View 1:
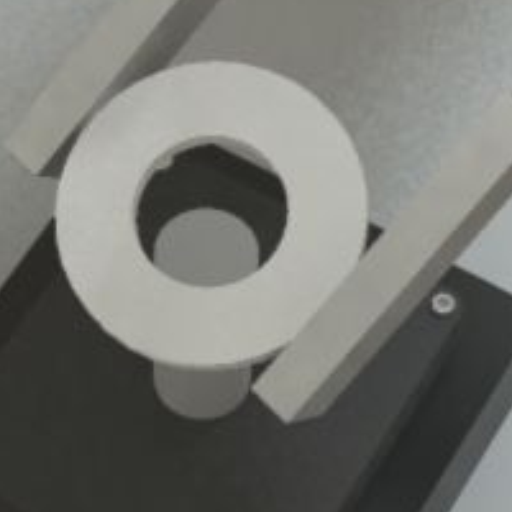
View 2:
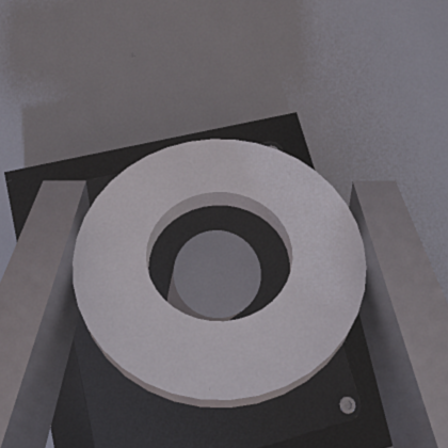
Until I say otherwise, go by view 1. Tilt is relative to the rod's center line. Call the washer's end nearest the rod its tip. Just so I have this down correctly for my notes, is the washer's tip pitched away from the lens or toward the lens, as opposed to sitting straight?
Away
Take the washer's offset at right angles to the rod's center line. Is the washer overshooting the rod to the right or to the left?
right
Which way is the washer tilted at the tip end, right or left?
Right
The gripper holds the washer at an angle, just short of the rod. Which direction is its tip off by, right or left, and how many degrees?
Right, 7.7 degrees
